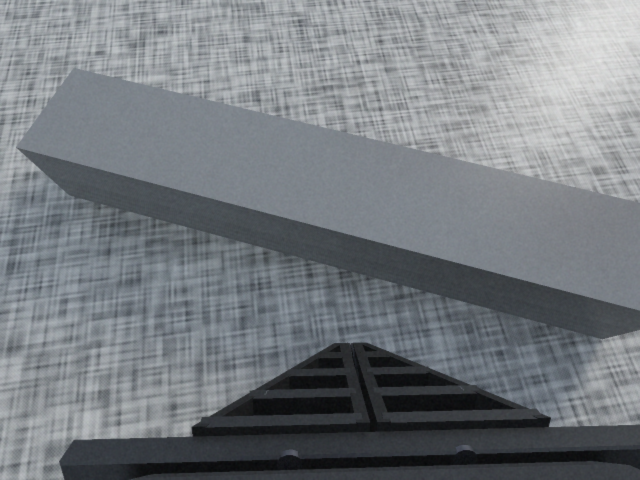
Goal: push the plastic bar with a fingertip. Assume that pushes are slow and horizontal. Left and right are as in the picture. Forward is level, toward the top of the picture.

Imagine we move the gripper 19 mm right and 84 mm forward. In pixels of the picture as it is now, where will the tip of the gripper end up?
(391, 138)

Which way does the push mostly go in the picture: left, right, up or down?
up

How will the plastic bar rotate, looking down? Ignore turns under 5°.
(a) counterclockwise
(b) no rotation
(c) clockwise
a

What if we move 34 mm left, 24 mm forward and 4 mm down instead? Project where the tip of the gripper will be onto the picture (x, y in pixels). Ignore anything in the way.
(248, 284)

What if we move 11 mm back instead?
(351, 389)

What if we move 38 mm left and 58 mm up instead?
(171, 308)

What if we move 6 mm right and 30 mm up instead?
(386, 335)

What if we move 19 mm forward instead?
(348, 294)
